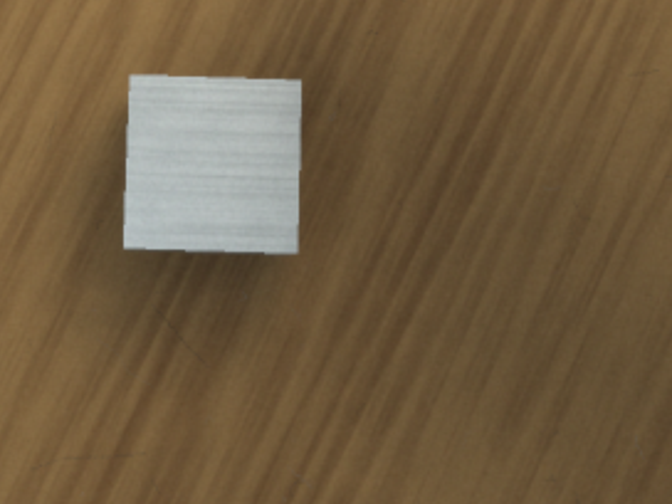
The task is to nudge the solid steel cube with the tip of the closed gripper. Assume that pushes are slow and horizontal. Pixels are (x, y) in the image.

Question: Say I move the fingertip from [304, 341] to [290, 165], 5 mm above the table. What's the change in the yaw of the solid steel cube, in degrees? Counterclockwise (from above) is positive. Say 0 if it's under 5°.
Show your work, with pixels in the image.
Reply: In the image, it goes mostly up.
The center of mass is at [212, 168].
The push's line passes right of the center of mass.
Pushing up, right of the center of mass, turns it counterclockwise.
Answer: 50
